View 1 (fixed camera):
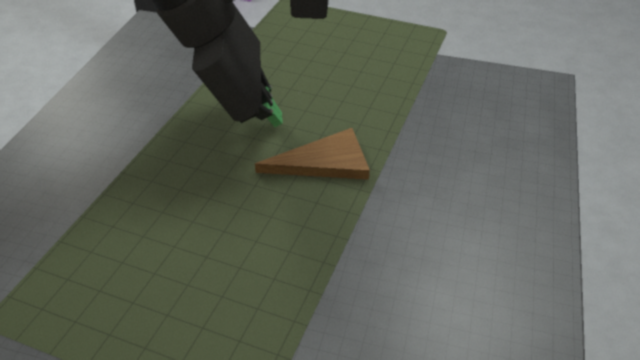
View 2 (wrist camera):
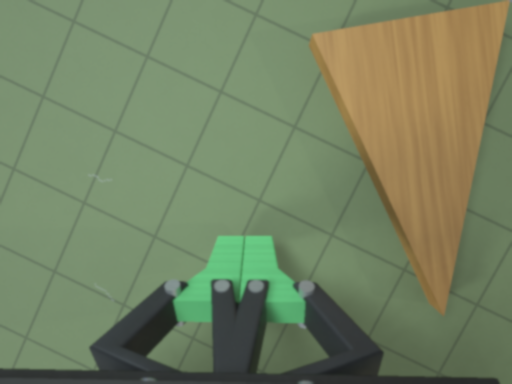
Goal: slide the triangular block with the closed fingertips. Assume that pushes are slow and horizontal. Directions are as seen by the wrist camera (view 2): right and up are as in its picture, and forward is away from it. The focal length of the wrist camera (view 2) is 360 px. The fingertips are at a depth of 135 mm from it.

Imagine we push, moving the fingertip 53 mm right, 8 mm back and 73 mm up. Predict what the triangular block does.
It slides, and turns clockwise by about 30° (seen from above).
